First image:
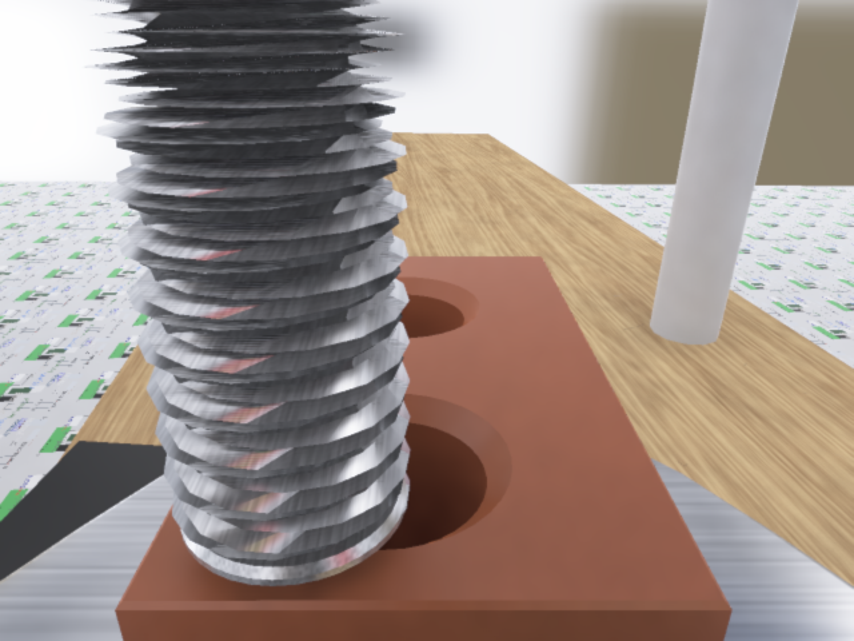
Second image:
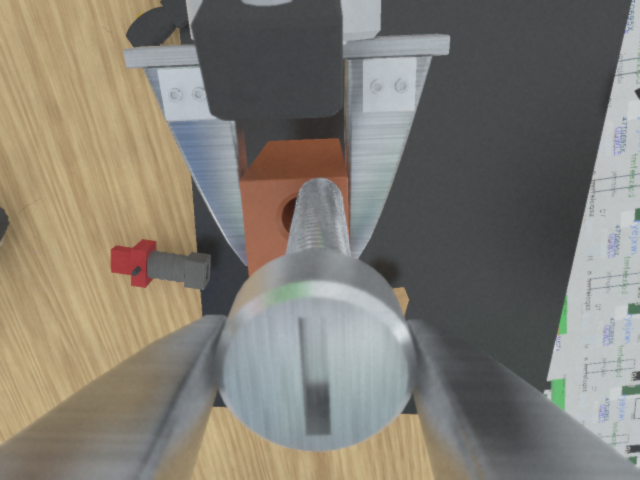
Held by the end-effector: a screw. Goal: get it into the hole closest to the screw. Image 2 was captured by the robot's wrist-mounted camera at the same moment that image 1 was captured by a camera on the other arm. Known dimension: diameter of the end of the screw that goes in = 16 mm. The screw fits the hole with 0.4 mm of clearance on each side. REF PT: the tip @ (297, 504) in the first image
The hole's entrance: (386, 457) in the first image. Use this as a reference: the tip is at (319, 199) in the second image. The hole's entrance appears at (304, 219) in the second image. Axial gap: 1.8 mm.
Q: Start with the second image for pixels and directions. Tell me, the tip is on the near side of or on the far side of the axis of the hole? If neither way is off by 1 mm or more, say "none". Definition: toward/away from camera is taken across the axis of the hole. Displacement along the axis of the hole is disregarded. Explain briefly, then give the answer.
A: The second image: tip at (319, 199), hole at (304, 219)
The first image: tip at (297, 504), hole at (386, 457)
Let g be the gap along the axis, d the offset away from the second image's camera, and s the offset to the right in the second image
s ≈ 4.8 mm
In the second image it looks -7.7 mm out along the axis: 0.31 g + 0.95 d - 0.04 s = -7.7
In the first image it looks -2.9 mm out along the axis: 0.81 g + 0.58 d + 0.11 s = -2.9
Solving: g = 1.9 mm, d = -8.5 mm
=> Near side

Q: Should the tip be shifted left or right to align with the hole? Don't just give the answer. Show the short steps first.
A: Tip at (319, 199), hole at (304, 219)
Gap along the axis ≈ 1.8 mm
Pushed straight in, it lands at (319, 197)
Its miss has a component of 13.5 px right
Scale that way ≈ 2.81 px/mm
Offset = 13.5 / 2.81 = 4.8 mm
=> Left
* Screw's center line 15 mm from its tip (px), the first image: (277, 307)
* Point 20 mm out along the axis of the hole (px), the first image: (379, 221)
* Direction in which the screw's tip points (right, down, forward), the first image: [0.00, 0.91, 0.41]
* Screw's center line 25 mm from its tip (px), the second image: (319, 221)
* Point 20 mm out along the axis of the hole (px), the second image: (302, 238)
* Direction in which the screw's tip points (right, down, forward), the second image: [0.01, -0.34, 0.94]
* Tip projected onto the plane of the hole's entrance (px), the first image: (299, 524)
